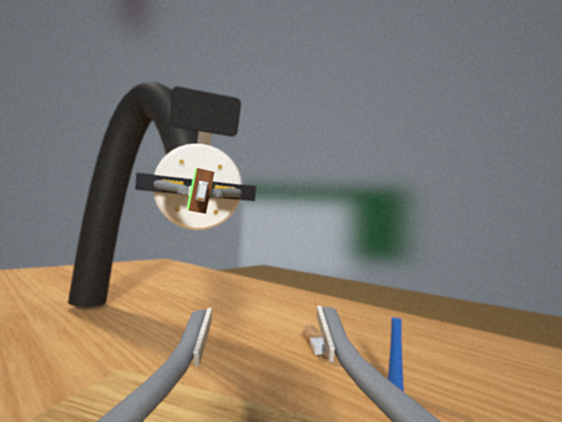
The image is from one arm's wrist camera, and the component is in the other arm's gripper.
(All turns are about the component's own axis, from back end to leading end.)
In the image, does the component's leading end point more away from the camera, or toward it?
toward
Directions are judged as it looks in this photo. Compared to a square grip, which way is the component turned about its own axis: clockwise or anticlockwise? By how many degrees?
clockwise, 6 degrees
